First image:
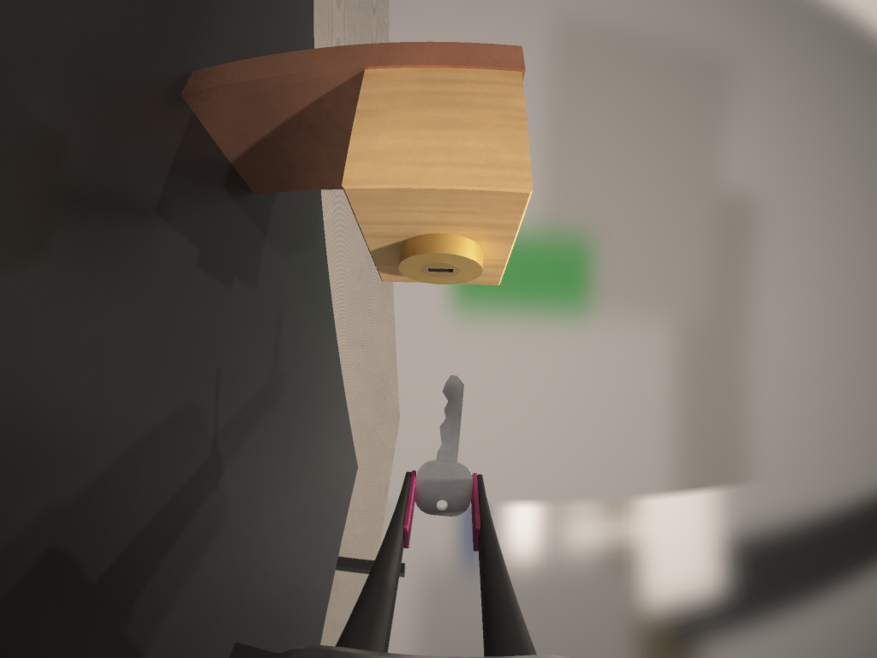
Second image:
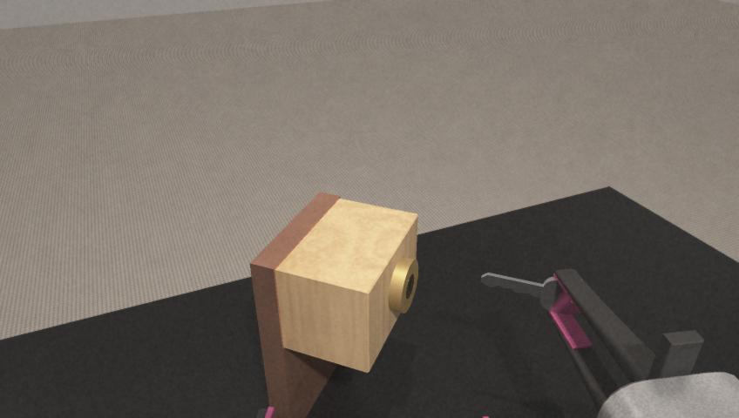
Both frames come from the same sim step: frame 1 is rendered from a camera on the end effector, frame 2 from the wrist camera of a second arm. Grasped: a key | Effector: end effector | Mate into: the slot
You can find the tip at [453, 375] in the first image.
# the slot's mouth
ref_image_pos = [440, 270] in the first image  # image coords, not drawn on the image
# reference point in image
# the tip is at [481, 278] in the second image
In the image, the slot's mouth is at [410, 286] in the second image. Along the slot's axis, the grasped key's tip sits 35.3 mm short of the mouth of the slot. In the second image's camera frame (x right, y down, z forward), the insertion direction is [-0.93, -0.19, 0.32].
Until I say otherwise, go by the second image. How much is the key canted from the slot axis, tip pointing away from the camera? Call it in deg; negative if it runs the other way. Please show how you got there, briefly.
If it were straight, the key would be seen about 83° from end-on
It's seen about 89° from end-on
Its back end leans 89 - 83 = 6° away from the camera, so its tip points toward the camera
=> -6
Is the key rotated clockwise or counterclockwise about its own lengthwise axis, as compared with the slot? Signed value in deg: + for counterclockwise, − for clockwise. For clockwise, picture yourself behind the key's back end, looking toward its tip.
0
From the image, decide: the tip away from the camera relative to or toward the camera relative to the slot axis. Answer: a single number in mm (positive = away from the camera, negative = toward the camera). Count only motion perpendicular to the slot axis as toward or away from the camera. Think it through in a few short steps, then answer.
The second image: tip at [481, 278], slot at [410, 286]
The first image: tip at [453, 375], slot at [440, 270]
Let g be the gap along the axis, d the offset away from the second image's camera, and s the offset downward in the second image
s ≈ -12.9 mm
In the second image it looks 35.8 mm out along the axis: 0.97 g + 0.23 d = 35.8
In the first image it looks 6.4 mm across the axis (right is positive): -0.6 d - 0.8 s = 6.4
Solving: g = 35.4 mm, d = 6.5 mm
=> 6.5
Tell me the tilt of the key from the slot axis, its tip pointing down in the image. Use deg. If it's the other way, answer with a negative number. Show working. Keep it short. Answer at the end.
Tip at [481, 278]
30 mm back along its center line: [538, 290]
If it were straight, that would be at [538, 291]
The difference has a component of 0.8 px up in the image
At about 1.93 px/mm, that's 0.8 / 1.93 = 0.4 mm
Its back end leans asin(0.4 / 30) = 1° that way, so its tip points down in the image
=> 1
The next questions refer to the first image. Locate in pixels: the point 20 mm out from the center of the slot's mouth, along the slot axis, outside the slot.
[438, 325]
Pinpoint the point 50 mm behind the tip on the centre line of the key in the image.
[441, 509]
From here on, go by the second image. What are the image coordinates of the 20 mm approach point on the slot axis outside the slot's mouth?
[446, 295]
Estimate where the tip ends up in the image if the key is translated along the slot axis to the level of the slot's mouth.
[417, 263]
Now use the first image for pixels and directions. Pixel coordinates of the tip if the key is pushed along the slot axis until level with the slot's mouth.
[456, 283]
